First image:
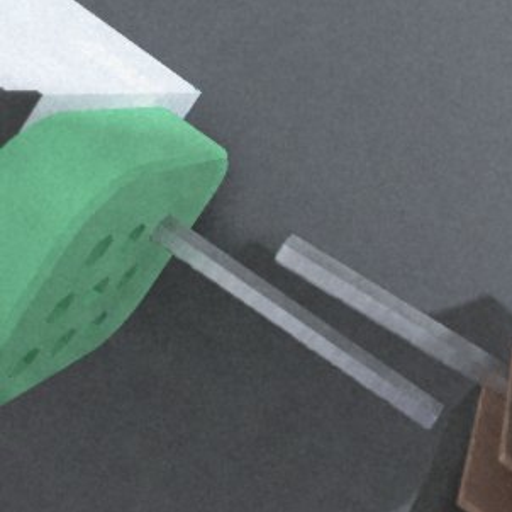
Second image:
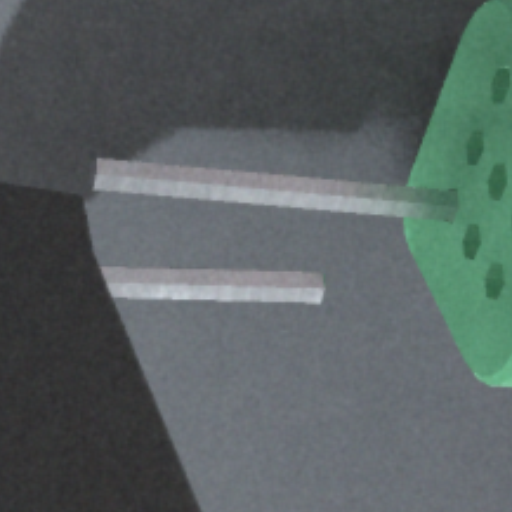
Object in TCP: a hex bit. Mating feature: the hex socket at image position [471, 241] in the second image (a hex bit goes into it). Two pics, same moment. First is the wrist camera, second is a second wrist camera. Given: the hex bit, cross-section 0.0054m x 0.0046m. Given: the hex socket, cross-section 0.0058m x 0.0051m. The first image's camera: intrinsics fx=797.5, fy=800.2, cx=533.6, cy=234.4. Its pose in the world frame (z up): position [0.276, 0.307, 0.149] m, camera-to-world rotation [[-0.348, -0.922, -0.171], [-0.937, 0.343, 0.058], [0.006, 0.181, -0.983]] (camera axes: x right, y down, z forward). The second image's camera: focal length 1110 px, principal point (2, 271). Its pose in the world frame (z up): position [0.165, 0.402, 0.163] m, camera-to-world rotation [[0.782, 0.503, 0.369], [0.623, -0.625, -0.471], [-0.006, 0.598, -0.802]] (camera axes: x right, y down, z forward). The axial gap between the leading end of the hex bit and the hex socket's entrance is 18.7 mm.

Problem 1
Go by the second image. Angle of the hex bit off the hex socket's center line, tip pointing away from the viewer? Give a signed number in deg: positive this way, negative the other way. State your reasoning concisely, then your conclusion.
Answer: If it were straight, the hex bit would be seen about 71° from end-on
It's seen about 73° from end-on
Its rear end leans 73 - 71 = 2° away from the viewer, so its tip points toward the viewer
=> -2
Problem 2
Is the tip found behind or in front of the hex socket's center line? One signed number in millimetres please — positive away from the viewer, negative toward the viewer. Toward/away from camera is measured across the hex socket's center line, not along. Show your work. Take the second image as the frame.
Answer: The second image: tip at (321, 287), hex socket at (471, 241)
The first image: tip at (282, 246), hex socket at (132, 238)
Let g be the gap along the axis, d the offset away from the second image's camera, and s the offset downward in the second image
s ≈ 8.7 mm
In the second image it looks 20.3 mm out along the axis: 0.9 g + 0.44 d - 0.01 s = 20.3
In the first image it looks -11.5 mm across the axis (down is positive): -0.86 d - 0.52 s = -11.5
Solving: g = 18.7 mm, d = 8.1 mm
=> 8.1
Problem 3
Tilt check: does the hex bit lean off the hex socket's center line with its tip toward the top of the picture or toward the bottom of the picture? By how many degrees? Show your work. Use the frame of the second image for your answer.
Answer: Tip at (321, 287)
30 mm back along its center line: (124, 281)
If it were straight, that would be at (126, 270)
The difference has a component of 11.8 px toward the bottom of the picture
At about 6.59 px/mm, that's 11.8 / 6.59 = 1.8 mm
Its rear end leans asin(1.8 / 30) = 3° that way, so its tip points toward the top of the picture
=> 3° up
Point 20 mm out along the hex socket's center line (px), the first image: (243, 314)
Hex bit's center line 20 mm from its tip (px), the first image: (393, 314)
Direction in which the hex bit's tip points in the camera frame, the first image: [-0.84, -0.53, -0.10]
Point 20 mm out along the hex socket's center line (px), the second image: (337, 229)
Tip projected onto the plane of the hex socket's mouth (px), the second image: (440, 297)
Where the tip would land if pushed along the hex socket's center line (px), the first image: (179, 174)
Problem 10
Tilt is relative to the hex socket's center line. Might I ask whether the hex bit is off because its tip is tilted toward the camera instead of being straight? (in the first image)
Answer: No
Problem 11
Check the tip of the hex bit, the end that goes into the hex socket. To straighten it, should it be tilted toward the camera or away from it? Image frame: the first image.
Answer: Toward the camera
